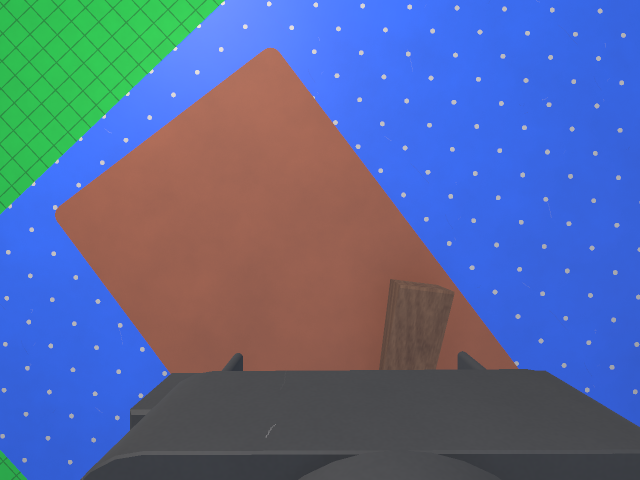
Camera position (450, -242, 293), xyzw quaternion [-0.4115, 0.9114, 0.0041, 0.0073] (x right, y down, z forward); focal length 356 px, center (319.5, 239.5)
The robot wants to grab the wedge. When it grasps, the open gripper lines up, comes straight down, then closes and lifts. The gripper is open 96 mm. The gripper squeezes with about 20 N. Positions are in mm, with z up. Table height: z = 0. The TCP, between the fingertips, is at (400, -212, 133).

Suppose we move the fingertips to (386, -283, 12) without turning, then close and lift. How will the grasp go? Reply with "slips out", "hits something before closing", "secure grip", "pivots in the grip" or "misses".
misses

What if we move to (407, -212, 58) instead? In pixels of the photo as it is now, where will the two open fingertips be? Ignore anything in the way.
(263, 319) and (408, 318)

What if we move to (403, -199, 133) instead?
(217, 382) and (430, 381)

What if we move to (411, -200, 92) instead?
(231, 342) and (401, 340)

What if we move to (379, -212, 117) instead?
(279, 388) and (474, 387)
